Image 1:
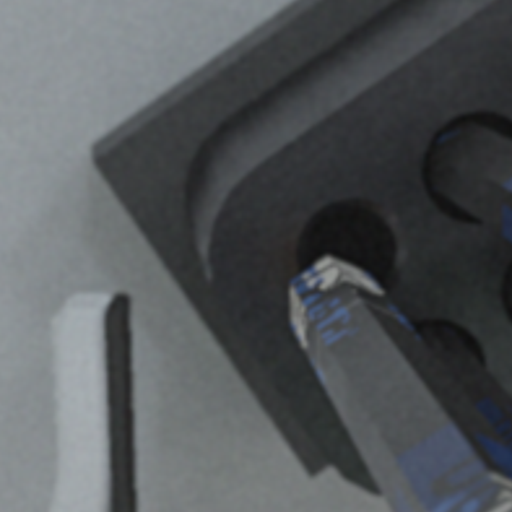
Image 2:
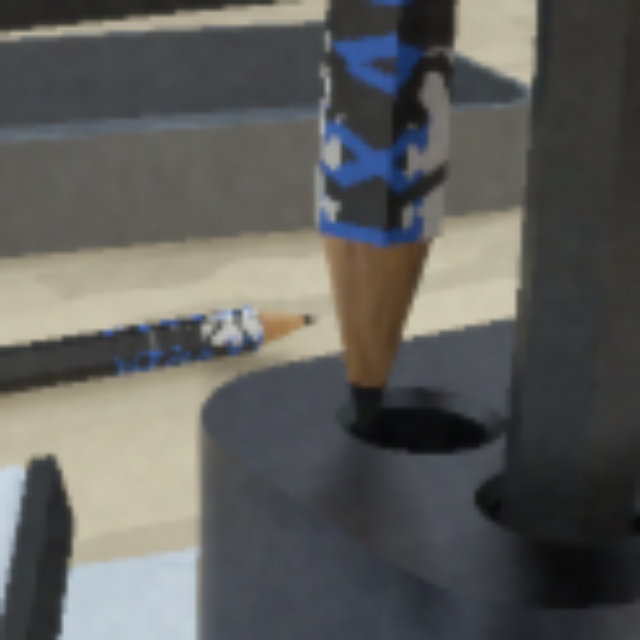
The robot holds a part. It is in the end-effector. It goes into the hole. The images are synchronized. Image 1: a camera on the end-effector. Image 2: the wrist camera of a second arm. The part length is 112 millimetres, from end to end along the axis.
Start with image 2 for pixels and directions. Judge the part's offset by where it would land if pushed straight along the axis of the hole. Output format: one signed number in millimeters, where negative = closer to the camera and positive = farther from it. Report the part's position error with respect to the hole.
-2

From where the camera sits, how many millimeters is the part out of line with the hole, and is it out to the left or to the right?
3 mm, to the left

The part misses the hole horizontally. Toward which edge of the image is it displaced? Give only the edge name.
left
